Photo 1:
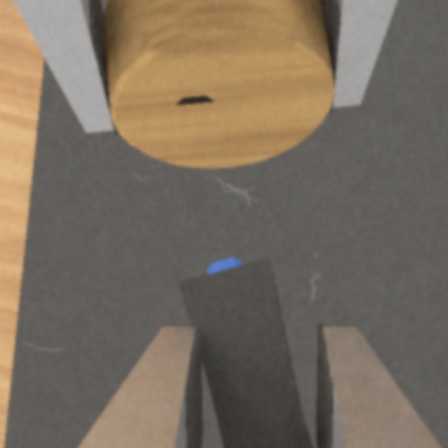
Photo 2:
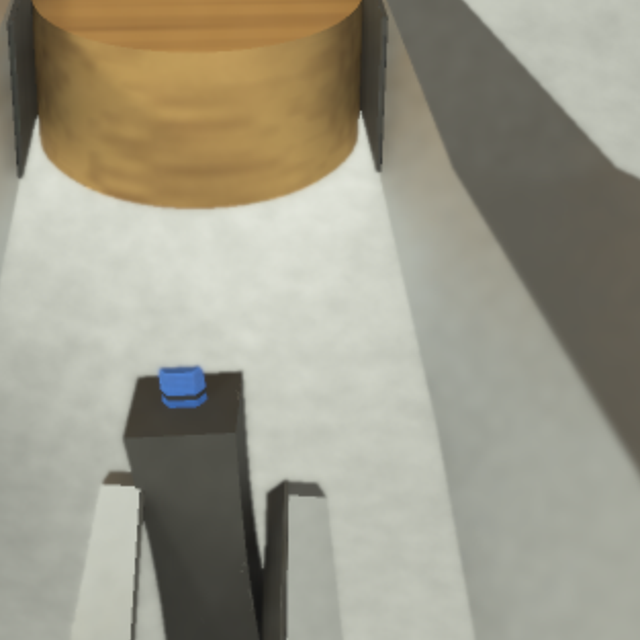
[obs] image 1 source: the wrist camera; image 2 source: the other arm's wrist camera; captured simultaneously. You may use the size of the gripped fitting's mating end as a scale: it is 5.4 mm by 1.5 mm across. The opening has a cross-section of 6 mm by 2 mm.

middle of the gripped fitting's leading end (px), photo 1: [223, 262]
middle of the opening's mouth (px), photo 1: [195, 100]
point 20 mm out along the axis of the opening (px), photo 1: [206, 209]
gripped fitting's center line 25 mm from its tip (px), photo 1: [260, 413]
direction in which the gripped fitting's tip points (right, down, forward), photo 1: [-0.22, -0.89, 0.40]
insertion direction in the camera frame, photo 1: [-0.11, -0.93, 0.36]
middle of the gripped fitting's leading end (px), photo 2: [179, 369]
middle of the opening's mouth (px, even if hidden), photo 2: [160, 146]
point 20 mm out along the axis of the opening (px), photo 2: [164, 299]
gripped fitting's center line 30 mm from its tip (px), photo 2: [210, 574]
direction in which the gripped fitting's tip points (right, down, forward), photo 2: [-0.13, -0.94, -0.31]
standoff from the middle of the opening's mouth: 30 mm
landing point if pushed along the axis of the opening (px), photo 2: [174, 147]
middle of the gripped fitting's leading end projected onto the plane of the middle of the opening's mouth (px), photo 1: [205, 97]
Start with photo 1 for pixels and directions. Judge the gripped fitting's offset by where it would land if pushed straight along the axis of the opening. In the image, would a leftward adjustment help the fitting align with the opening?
Yes
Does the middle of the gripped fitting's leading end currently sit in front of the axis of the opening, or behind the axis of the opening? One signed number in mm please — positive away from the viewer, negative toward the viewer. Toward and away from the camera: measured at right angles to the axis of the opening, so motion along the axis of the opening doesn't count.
0
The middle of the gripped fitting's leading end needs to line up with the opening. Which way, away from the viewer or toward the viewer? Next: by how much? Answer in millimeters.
0 mm
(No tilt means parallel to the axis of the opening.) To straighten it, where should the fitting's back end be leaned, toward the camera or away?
It should be leaned away from the camera.
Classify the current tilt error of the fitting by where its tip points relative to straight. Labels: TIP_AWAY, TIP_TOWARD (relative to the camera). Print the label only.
TIP_AWAY
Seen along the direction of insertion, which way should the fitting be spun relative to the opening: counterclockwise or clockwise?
It should be spun clockwise.
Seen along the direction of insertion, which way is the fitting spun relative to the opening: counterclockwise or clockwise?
It's spun counterclockwise.
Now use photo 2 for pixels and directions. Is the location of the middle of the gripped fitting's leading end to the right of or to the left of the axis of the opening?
right
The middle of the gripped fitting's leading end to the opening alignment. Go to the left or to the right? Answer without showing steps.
left
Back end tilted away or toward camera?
toward
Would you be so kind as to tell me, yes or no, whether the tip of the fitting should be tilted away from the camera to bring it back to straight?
No
